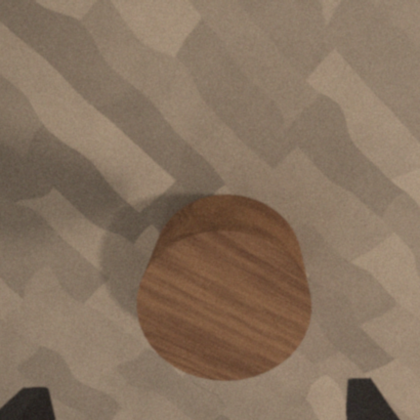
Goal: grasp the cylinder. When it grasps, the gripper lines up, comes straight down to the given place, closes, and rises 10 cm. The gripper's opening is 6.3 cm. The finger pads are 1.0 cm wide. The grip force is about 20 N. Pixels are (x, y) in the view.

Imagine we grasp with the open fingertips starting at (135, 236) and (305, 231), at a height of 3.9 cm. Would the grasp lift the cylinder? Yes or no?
No
